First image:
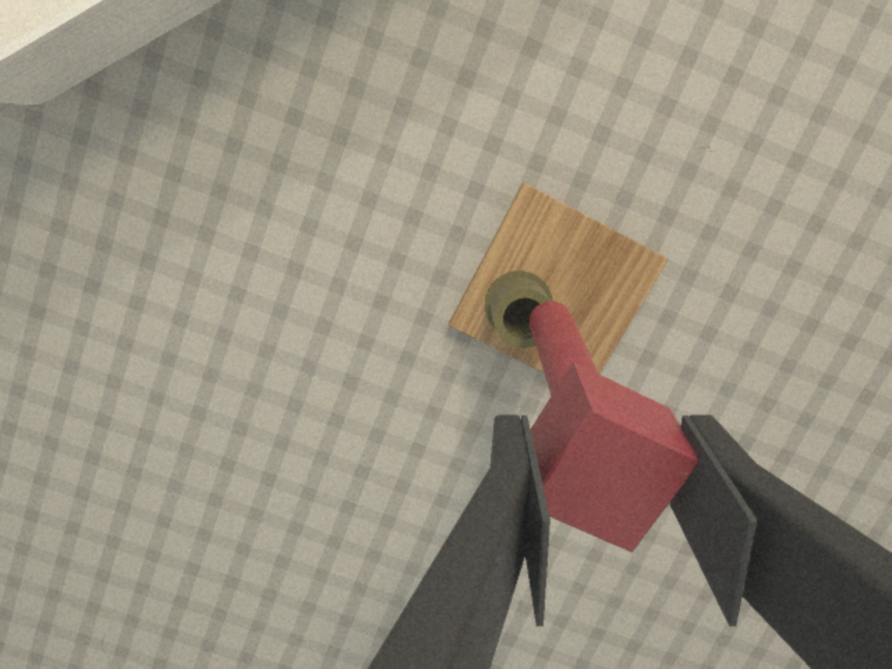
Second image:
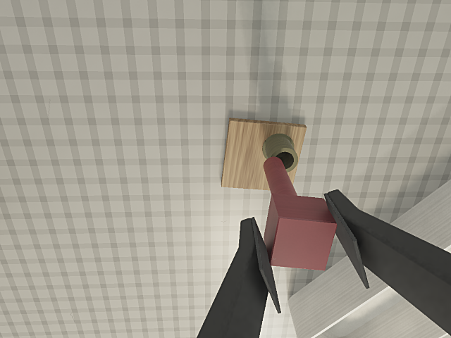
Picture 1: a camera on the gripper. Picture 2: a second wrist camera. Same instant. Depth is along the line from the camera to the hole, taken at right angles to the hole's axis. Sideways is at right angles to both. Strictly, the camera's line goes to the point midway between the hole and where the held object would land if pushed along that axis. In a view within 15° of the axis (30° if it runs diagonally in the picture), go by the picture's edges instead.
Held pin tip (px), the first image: (550, 321)
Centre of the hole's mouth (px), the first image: (524, 318)
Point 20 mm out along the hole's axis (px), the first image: (531, 335)
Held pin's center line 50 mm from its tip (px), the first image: (577, 392)
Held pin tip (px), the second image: (273, 165)
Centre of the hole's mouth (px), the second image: (283, 160)
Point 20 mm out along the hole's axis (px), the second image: (290, 175)
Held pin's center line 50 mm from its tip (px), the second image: (286, 200)
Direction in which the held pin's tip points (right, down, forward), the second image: [0.00, -0.37, 0.93]
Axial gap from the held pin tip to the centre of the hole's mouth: 2.1 mm
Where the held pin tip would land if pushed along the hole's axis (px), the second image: (272, 164)
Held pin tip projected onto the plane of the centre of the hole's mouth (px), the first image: (549, 319)

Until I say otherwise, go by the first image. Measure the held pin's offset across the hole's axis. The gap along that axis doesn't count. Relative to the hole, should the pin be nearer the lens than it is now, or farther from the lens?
Nearer

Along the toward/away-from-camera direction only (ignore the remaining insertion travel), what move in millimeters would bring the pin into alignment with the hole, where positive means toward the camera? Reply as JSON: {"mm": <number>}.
{"mm": 3.8}

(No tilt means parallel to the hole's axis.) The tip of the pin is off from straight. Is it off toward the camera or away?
toward

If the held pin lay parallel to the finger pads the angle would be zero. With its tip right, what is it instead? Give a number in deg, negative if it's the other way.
0.0

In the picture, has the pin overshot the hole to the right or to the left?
It has overshot to the right.

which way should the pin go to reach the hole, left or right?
left
